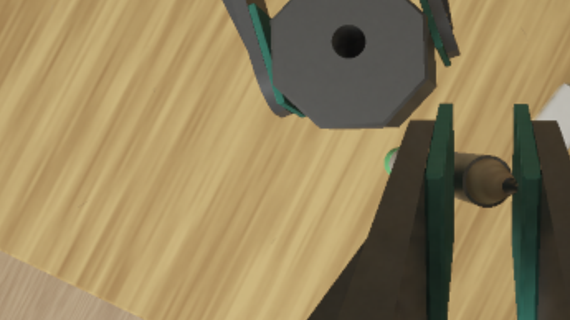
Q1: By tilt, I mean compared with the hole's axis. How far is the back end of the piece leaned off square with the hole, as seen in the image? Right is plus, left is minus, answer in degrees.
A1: 15°
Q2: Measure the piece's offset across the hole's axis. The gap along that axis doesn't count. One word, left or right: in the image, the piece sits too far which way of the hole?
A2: right
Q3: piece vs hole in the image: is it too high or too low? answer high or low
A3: low
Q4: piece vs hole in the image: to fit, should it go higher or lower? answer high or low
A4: high
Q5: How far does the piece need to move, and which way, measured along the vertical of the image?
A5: 34.1 mm toward the top
